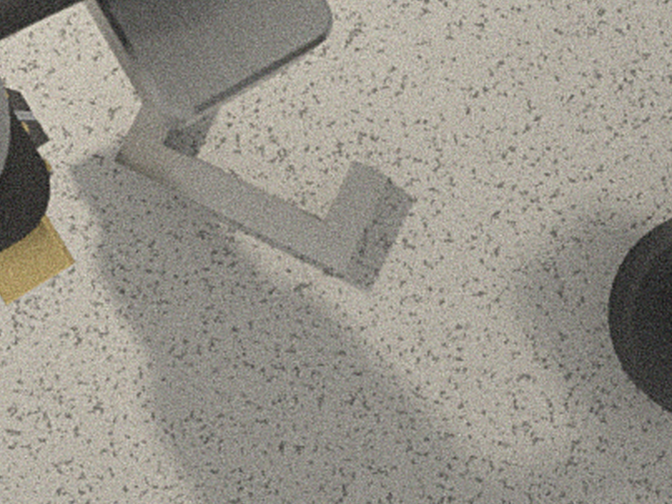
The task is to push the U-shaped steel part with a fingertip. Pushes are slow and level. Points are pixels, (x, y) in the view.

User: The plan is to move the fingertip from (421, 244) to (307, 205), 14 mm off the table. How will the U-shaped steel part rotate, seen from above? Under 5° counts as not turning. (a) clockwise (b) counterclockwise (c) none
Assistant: c
